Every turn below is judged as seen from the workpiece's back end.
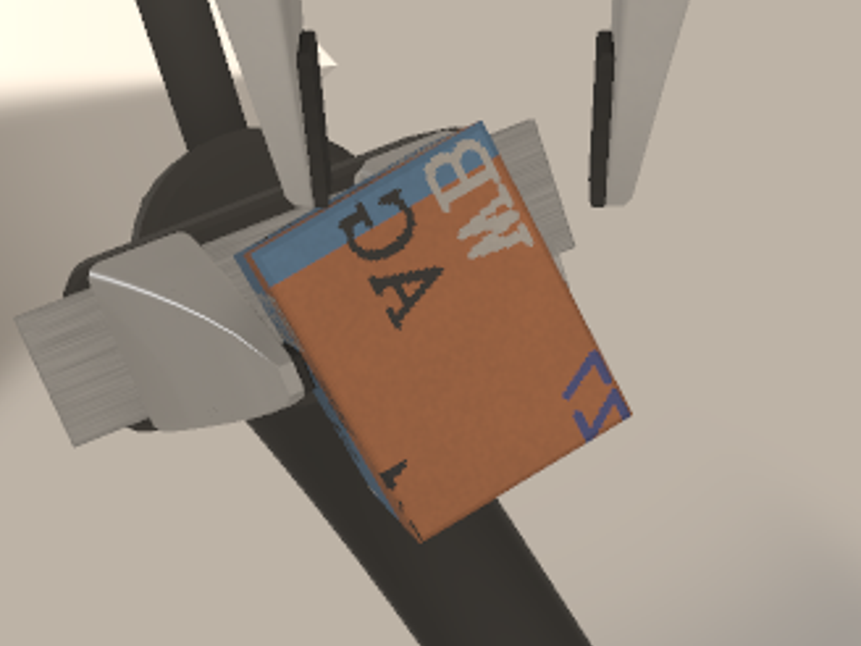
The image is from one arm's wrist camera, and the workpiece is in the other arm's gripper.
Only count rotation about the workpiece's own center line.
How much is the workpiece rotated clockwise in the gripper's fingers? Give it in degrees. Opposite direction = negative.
9
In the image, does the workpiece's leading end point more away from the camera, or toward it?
toward
